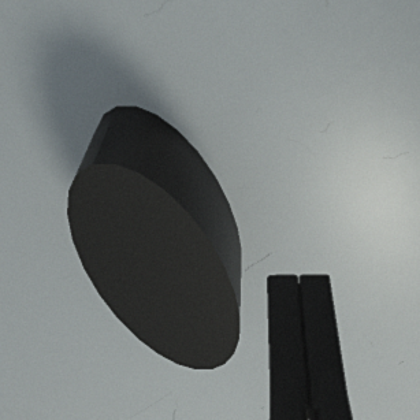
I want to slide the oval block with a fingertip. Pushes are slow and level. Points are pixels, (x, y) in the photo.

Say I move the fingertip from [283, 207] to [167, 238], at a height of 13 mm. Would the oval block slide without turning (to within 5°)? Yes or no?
Yes
